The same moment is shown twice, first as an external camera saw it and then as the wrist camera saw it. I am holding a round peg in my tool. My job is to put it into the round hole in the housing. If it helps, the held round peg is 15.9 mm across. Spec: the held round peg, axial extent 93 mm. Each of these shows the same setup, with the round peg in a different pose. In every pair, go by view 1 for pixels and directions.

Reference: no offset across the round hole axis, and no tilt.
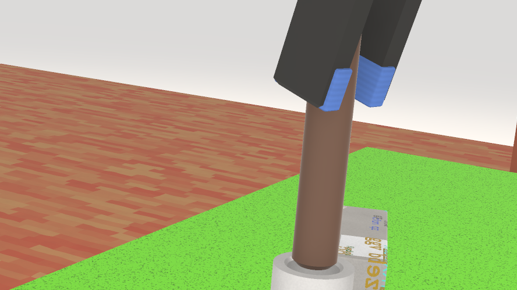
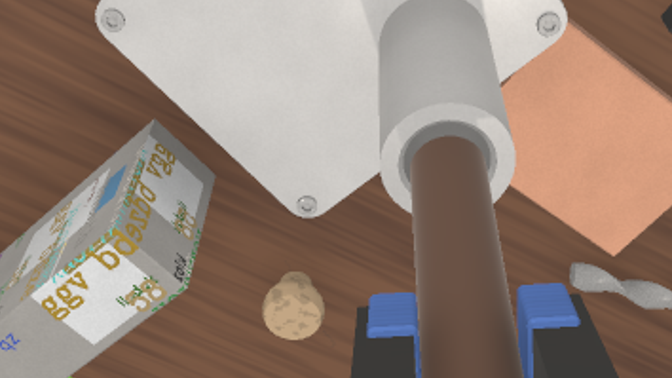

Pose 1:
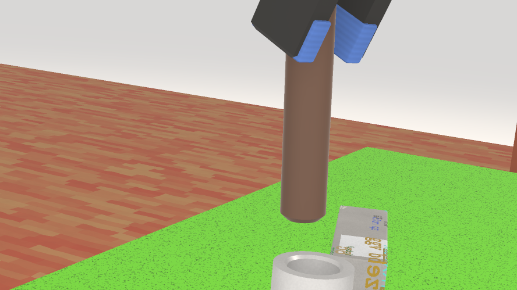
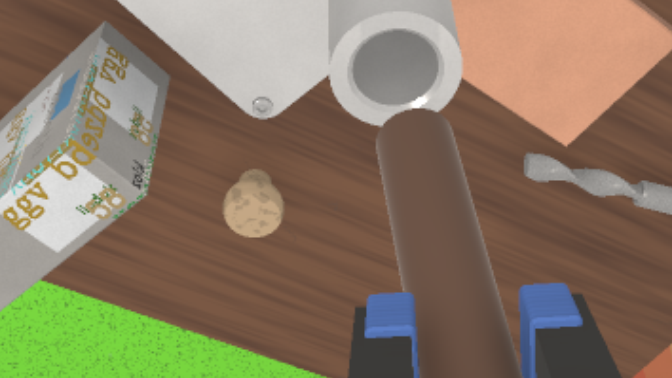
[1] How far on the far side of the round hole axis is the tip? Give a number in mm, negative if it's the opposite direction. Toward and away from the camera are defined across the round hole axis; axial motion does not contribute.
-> 1

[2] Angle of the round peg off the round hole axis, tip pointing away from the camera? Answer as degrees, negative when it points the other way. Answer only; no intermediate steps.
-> 3

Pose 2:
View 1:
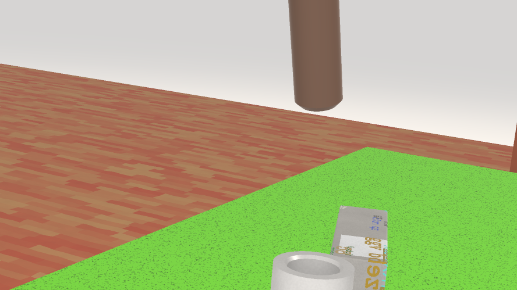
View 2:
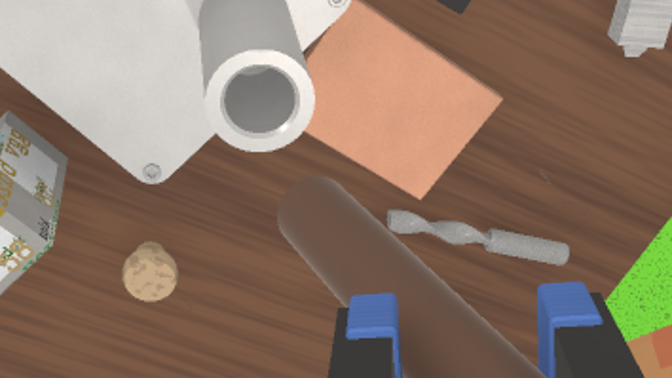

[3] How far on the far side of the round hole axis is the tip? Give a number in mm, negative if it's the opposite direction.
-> -5

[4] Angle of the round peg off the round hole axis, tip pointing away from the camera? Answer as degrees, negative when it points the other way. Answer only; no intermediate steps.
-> 14
